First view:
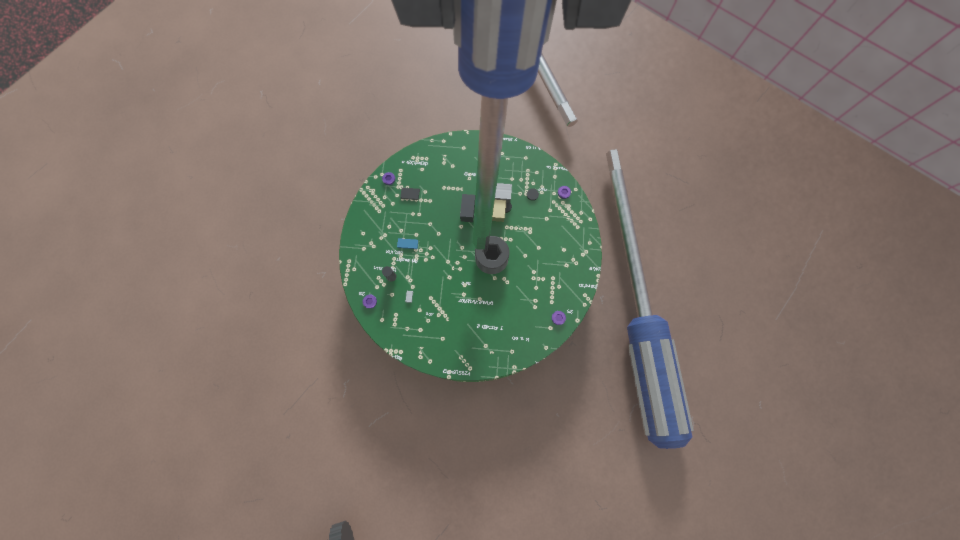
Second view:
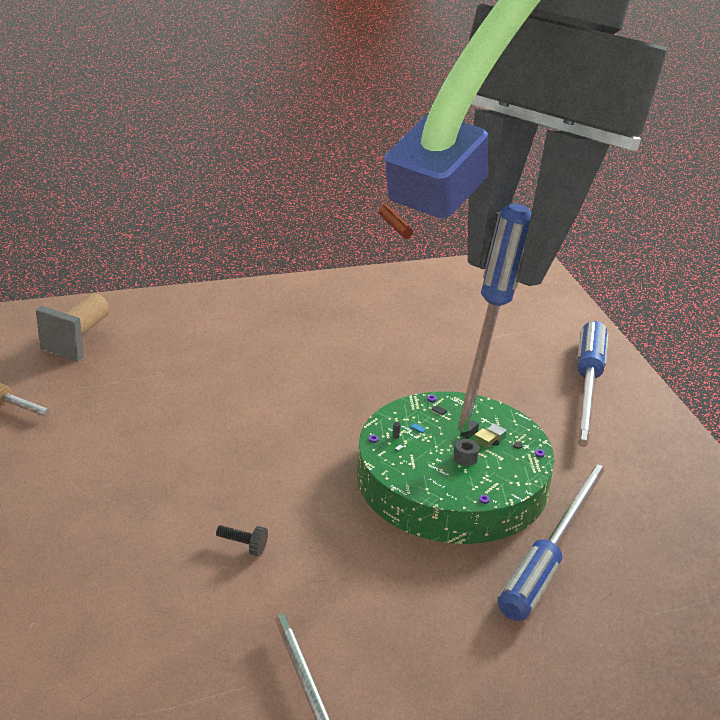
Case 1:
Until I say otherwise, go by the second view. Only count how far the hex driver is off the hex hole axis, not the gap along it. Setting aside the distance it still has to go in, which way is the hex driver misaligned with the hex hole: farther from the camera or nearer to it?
Farther
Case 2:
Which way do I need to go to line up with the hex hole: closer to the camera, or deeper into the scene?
Closer to the camera.
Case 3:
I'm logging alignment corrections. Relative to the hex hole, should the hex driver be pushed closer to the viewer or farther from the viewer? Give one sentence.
It should be pushed closer to the viewer.
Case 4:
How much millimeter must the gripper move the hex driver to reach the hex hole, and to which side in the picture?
3.5 mm to the right
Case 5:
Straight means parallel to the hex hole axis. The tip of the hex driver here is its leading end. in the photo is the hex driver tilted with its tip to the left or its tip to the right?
left
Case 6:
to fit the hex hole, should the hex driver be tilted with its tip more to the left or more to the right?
right
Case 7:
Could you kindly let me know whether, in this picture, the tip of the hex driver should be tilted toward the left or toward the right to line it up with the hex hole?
The tip should be tilted toward the right.
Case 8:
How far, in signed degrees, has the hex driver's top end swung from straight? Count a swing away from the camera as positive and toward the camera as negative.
+6°
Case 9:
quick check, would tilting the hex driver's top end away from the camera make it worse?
yes
